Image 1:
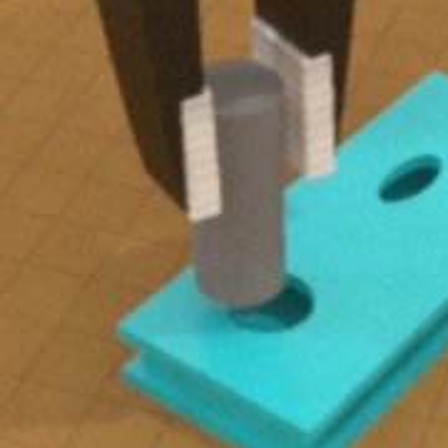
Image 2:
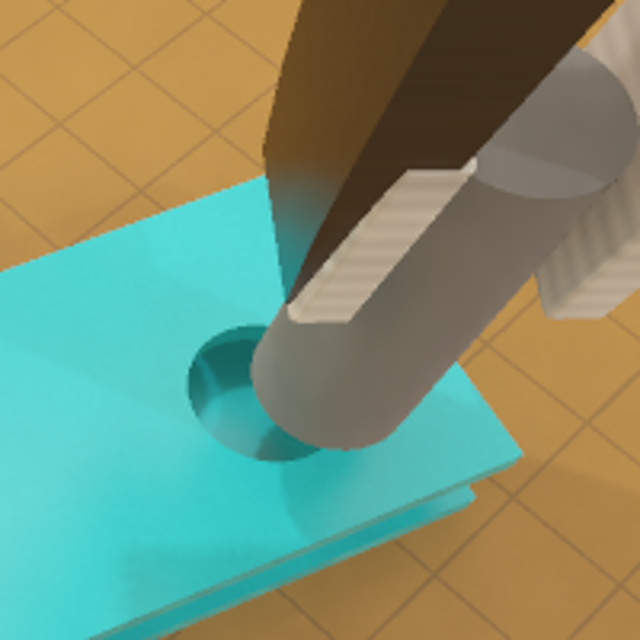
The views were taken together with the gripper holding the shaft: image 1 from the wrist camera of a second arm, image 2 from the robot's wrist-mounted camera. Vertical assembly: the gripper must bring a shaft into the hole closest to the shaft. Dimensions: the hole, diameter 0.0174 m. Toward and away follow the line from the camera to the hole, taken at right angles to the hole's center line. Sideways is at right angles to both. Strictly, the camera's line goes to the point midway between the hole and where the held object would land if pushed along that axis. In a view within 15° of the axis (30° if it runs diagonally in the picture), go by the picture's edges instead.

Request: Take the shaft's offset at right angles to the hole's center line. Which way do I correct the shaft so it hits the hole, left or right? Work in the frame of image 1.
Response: right
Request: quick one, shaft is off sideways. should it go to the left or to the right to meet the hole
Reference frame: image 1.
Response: to the right
